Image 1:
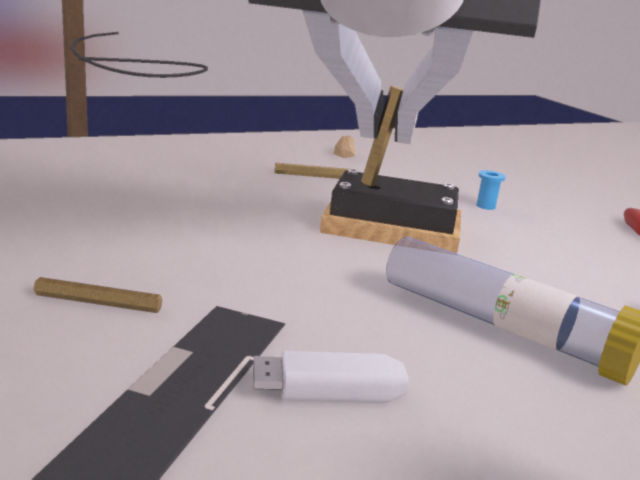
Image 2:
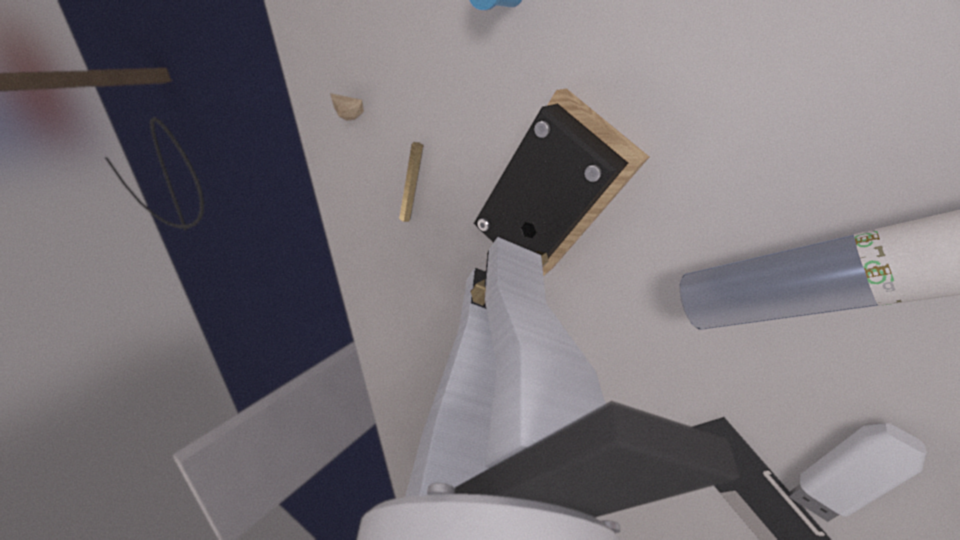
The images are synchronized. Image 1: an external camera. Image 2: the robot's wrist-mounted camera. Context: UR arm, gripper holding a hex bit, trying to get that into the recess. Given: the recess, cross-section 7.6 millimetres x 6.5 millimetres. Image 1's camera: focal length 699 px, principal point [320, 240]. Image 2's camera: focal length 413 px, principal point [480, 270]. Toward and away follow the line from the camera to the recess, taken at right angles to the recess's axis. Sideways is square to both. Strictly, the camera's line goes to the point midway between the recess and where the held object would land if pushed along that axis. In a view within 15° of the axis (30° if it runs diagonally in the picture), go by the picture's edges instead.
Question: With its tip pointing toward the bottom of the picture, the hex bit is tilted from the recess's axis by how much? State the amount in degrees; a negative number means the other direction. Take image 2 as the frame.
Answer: 3
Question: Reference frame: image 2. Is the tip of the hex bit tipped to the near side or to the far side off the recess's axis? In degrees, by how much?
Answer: 9° to the far side
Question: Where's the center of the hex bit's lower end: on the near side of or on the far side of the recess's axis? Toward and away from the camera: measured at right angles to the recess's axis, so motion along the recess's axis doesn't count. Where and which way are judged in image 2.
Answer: near side
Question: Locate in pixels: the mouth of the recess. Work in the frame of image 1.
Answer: [374, 187]
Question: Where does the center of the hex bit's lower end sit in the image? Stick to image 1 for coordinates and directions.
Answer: [367, 183]
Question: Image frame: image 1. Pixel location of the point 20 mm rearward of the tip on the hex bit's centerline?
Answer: [379, 145]
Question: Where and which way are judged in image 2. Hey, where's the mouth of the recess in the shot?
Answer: [528, 230]
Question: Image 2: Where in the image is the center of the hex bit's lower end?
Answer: [541, 258]
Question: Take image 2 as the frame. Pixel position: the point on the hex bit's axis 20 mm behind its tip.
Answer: [519, 271]
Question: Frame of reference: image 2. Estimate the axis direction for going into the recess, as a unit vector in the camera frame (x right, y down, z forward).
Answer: [0.59, -0.38, 0.71]
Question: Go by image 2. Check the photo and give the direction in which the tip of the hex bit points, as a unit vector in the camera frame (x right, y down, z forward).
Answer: [0.53, -0.26, 0.81]
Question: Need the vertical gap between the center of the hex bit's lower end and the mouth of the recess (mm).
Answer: 5.1
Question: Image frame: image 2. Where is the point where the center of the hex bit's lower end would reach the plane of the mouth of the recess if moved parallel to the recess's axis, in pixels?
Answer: [547, 254]
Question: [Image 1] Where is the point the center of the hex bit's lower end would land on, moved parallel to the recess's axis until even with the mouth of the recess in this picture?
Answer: [366, 193]
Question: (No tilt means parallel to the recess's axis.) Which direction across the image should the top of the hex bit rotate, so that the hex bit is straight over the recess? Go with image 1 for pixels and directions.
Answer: Left
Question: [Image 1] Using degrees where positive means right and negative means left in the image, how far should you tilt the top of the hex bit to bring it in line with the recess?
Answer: -10°
